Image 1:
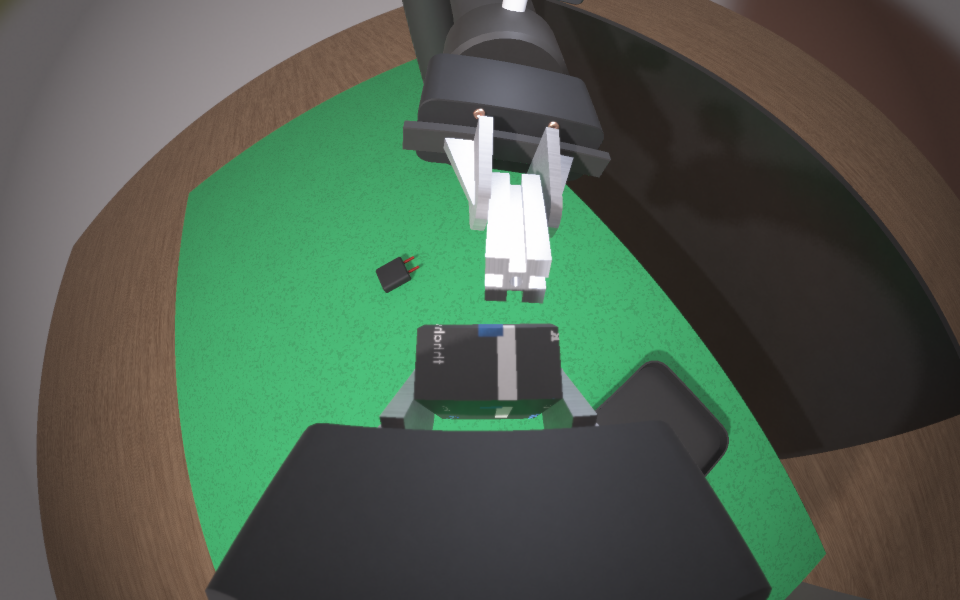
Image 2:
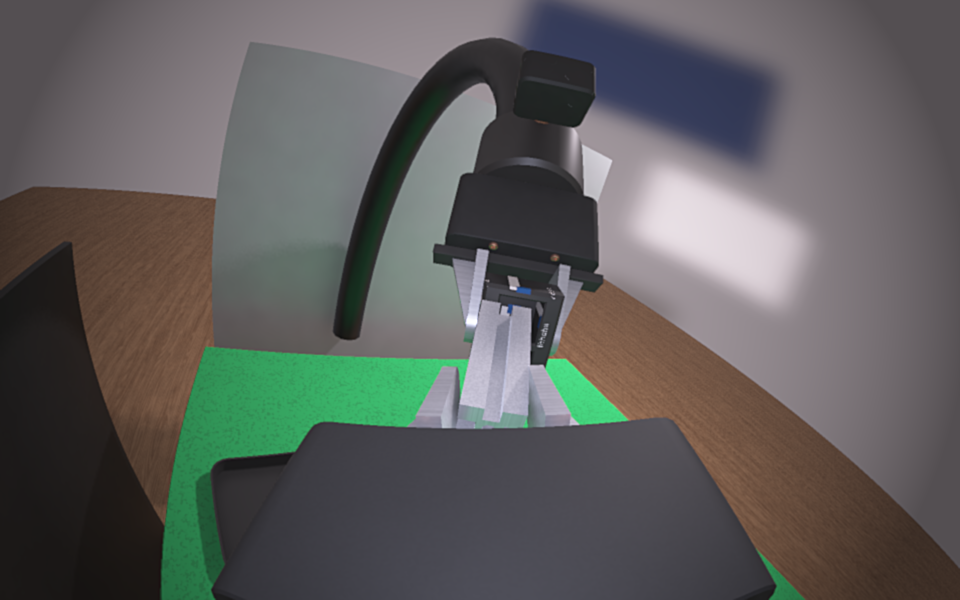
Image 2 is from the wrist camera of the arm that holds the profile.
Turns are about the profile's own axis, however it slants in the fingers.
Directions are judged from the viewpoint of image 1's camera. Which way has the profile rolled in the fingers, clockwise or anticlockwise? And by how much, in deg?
9° anticlockwise
